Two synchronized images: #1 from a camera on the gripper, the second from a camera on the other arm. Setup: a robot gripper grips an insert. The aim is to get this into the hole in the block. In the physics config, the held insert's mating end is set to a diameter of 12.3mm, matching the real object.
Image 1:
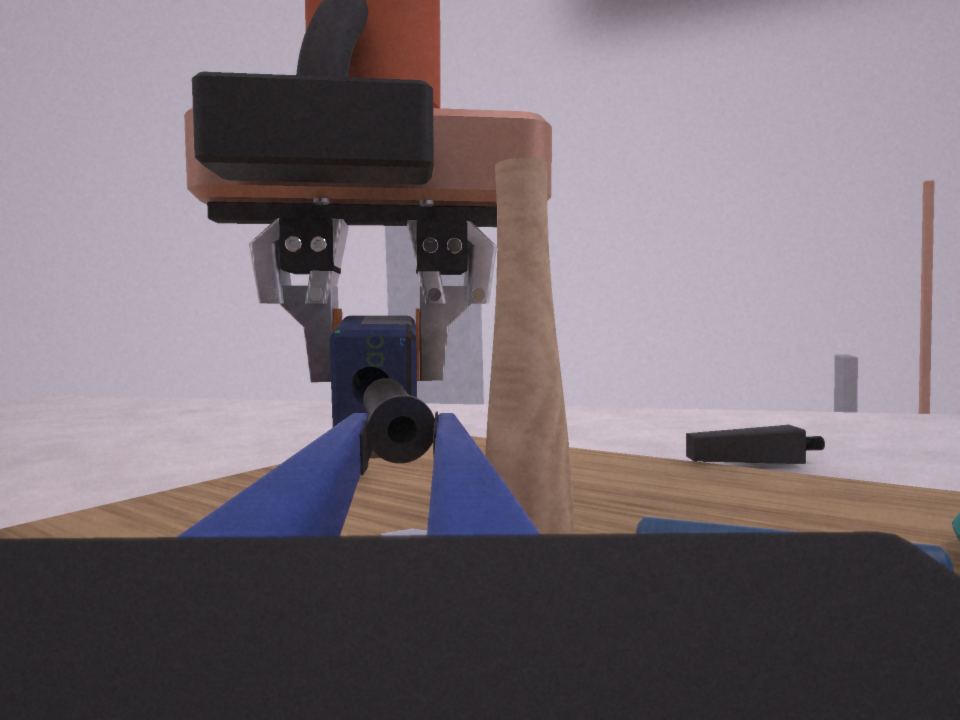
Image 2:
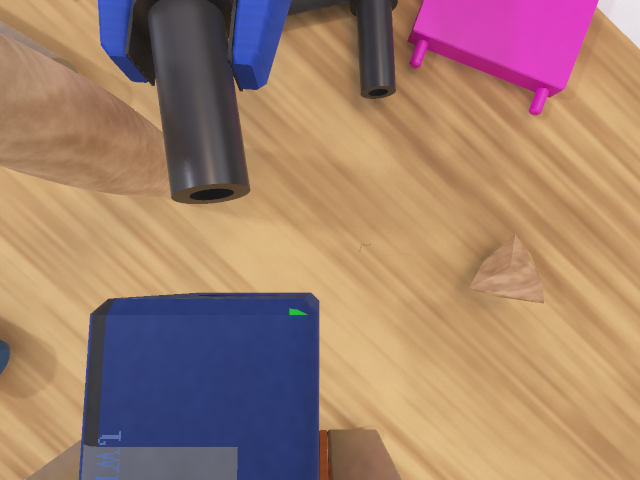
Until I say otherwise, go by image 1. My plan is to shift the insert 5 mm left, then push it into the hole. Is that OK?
Not yet. Swing the insert's rear end 9° left, pivoting on its tip. Then make that move, and slide it straight in.
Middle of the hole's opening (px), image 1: (370, 386)
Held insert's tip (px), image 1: (384, 399)
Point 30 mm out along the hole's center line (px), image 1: (364, 413)
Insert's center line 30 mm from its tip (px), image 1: (400, 427)
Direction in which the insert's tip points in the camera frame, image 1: [-0.27, -0.17, 0.95]
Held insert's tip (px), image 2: (212, 194)
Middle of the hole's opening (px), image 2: (240, 295)
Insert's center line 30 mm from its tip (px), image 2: (187, 20)
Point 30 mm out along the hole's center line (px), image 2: (244, 110)
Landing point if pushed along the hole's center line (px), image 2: (208, 295)
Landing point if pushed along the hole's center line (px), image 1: (386, 386)

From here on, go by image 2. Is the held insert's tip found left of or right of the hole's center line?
Left

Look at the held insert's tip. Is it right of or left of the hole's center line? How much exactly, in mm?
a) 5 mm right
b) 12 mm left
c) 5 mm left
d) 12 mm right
c
